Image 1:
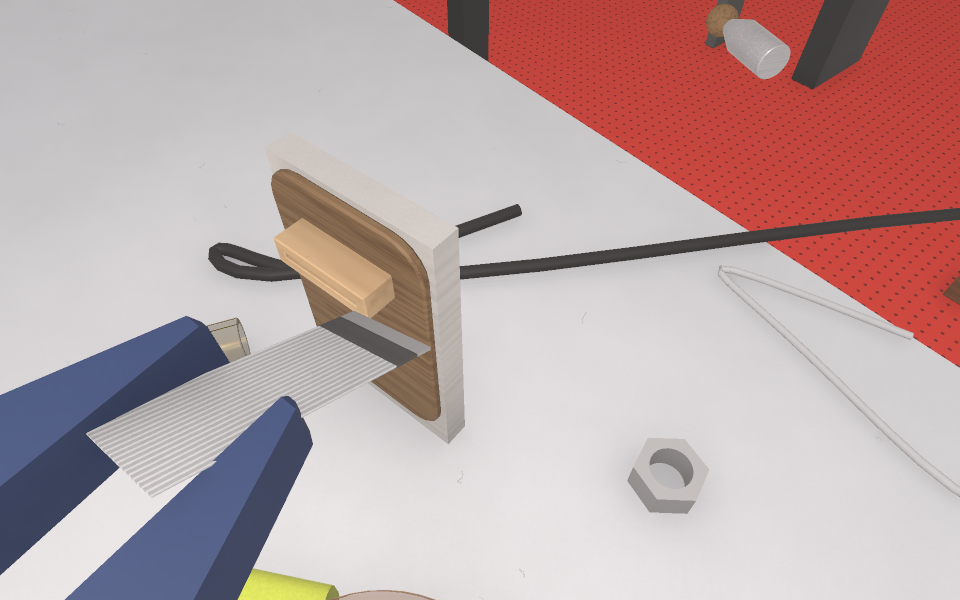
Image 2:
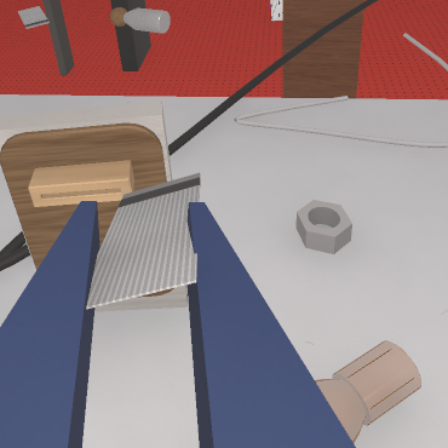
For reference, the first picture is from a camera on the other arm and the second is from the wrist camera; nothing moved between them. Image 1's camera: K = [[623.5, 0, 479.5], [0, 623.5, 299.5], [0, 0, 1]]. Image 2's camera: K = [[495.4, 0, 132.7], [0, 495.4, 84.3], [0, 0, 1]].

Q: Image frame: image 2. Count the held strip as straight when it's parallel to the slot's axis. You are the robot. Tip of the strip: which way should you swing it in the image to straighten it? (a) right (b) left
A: b
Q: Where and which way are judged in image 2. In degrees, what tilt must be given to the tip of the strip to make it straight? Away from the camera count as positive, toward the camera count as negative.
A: -20°
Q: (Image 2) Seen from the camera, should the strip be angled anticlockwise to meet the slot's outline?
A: No
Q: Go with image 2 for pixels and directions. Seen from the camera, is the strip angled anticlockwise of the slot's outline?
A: Yes
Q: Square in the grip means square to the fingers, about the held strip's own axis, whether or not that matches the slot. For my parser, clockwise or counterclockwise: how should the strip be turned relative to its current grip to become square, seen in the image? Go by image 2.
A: clockwise
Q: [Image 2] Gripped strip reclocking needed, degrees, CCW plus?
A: -20°
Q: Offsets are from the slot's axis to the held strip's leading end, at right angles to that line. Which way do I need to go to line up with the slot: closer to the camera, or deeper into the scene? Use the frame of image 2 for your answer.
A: Deeper into the scene.
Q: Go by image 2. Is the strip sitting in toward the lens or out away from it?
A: in
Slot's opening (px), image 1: (319, 278)
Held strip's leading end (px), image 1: (390, 329)
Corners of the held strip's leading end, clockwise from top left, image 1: (355, 311), (429, 346), (429, 349), (355, 313)
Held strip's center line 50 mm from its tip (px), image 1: (166, 434)
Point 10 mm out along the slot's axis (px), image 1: (286, 304)
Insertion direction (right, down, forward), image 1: [0.63, -0.60, 0.50]
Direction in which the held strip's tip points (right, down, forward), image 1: [0.62, -0.31, 0.72]
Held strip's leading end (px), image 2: (161, 184)
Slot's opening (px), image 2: (80, 194)
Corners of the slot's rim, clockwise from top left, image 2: (40, 195), (120, 188), (120, 193), (41, 199)
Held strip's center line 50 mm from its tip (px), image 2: (139, 272)
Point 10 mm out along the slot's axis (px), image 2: (75, 217)
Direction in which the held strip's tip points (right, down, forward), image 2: [0.14, -0.15, 0.98]
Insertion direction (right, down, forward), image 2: [0.05, -0.49, 0.87]
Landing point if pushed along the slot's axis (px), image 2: (161, 182)
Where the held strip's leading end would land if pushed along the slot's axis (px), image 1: (394, 326)
